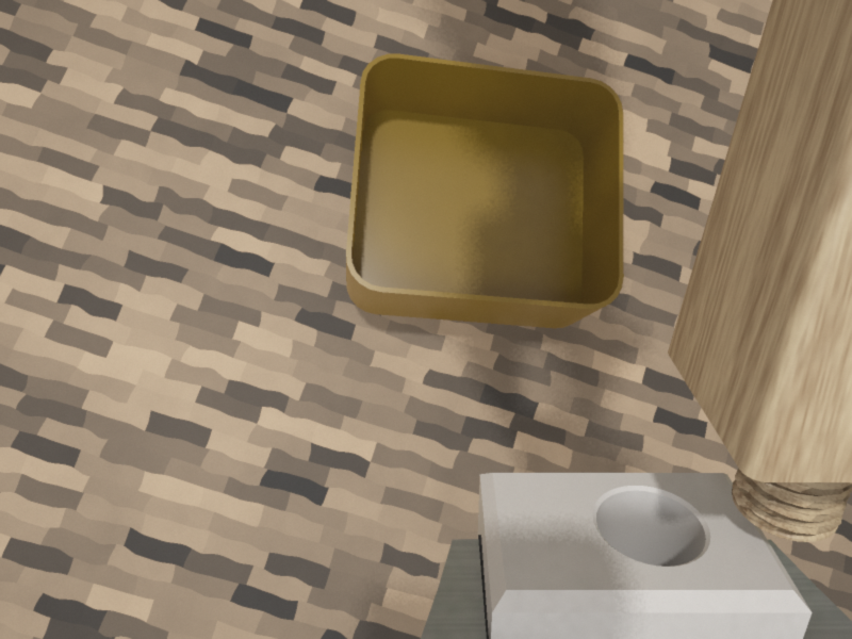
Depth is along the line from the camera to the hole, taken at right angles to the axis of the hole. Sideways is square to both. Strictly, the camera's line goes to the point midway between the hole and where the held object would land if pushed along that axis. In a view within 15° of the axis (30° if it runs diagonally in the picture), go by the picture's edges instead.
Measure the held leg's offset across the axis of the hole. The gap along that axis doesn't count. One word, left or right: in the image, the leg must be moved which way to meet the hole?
left
